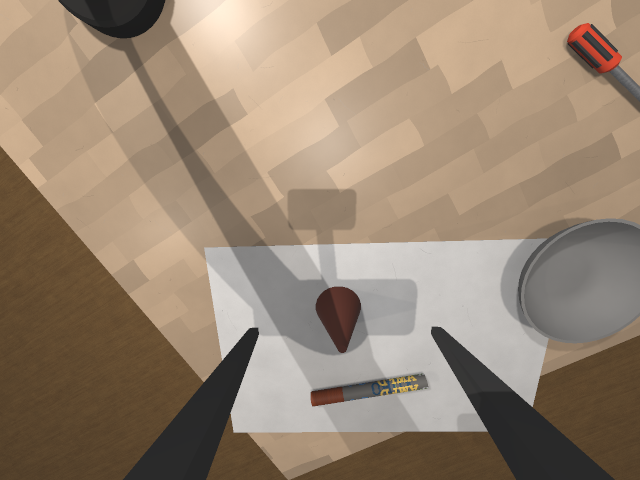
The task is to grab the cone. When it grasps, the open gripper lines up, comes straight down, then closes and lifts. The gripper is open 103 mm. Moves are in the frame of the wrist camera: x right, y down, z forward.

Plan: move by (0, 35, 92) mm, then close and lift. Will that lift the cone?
Yes
